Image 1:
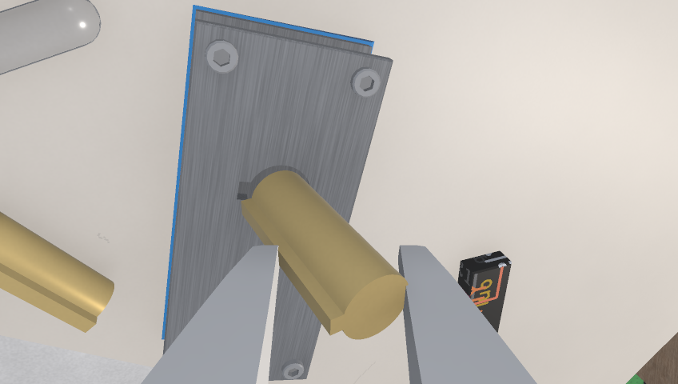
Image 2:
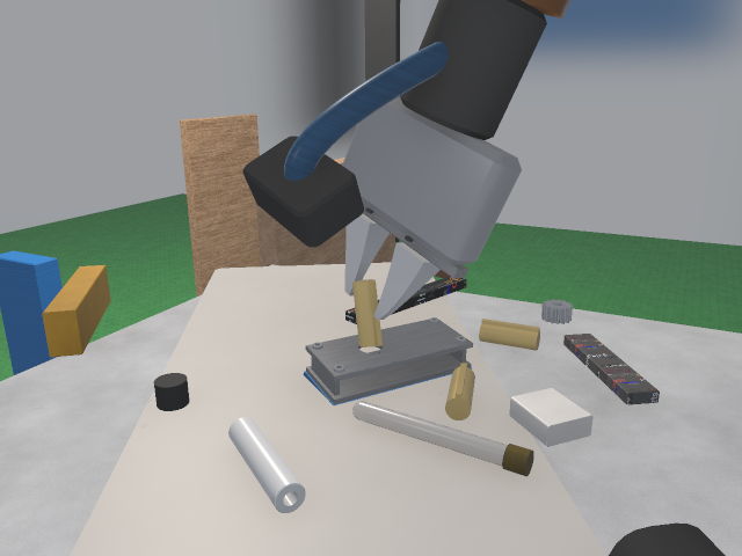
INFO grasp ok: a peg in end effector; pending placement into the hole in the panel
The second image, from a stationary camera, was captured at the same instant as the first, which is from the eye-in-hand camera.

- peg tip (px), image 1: x=279, y=197
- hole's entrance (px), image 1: x=279, y=194
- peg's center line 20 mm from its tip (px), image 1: x=321, y=245
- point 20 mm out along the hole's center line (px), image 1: x=293, y=241
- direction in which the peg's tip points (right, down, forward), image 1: [-0.51, -0.47, 0.72]
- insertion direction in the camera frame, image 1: [-0.25, -0.46, 0.85]
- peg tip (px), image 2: x=370, y=344
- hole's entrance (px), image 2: x=370, y=347
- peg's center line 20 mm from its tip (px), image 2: x=366, y=312
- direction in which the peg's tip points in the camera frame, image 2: [0.11, 0.99, 0.11]
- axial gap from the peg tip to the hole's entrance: 2.2 mm
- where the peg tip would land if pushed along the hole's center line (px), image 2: x=370, y=347
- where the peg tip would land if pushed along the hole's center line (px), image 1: x=277, y=193
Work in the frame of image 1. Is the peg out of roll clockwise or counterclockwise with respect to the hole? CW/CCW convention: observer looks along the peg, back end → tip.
counterclockwise
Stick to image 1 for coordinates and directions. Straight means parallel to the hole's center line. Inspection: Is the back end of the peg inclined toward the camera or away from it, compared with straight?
The back end is inclined 8° away from the camera.
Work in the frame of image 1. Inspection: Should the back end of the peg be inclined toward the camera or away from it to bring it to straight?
The back end should be inclined 8° toward the camera.
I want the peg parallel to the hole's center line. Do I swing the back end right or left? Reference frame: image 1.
left
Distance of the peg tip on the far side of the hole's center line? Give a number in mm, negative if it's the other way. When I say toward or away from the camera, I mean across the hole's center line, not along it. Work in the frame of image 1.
-0.4
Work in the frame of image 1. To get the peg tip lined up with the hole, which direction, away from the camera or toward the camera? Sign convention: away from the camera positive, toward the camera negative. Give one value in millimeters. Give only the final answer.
+0.4
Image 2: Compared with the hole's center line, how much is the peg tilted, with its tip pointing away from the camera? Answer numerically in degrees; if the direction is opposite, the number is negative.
-15
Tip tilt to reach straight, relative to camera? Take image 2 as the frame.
15° away from the camera.
